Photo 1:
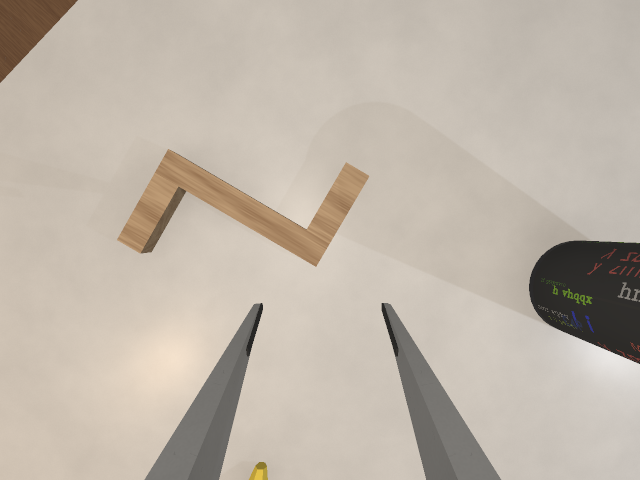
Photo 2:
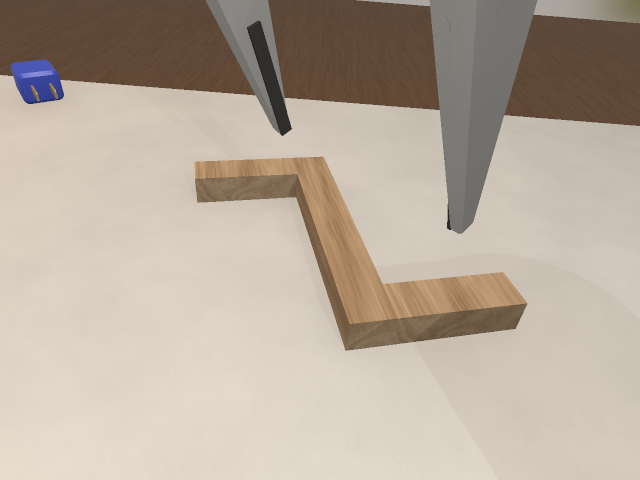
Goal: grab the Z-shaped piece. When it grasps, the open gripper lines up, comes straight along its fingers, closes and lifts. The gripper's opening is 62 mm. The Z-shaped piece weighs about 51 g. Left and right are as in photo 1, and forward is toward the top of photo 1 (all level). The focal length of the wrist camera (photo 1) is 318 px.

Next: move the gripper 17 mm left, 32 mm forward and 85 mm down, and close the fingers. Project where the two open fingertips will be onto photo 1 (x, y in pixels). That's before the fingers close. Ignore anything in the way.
(260, 240) and (339, 240)

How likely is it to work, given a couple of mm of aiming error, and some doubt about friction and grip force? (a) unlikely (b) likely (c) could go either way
a
